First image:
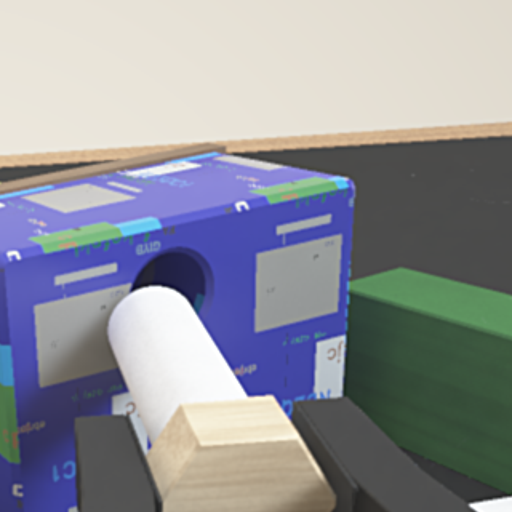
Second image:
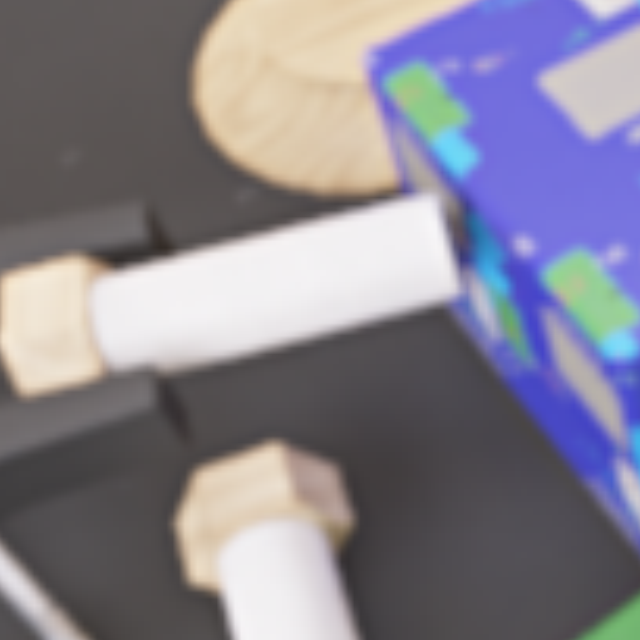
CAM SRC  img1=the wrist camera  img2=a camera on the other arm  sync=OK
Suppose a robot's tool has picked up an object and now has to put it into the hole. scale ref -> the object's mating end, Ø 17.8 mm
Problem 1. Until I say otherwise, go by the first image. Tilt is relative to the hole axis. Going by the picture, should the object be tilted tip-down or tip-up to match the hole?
tip-down
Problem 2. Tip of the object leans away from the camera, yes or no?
Yes
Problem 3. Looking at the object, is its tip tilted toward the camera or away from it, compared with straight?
away
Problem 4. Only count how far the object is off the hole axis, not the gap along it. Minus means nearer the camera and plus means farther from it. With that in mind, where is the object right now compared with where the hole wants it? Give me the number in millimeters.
-4 mm
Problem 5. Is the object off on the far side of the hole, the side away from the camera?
No
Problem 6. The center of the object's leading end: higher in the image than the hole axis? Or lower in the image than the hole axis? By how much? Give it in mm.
7 mm lower
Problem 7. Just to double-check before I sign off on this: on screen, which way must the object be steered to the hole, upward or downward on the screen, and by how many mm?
Upward, 7 mm
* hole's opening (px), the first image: (171,297)
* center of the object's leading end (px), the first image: (150,327)
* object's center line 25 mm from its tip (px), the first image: (176,378)
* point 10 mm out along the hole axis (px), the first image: (199,308)
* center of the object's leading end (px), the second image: (449,243)
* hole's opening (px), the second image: (482,244)
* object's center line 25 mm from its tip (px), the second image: (307,281)
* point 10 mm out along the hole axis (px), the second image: (431,272)
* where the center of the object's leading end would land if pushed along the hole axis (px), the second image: (466,234)
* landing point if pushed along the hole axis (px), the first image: (142,323)
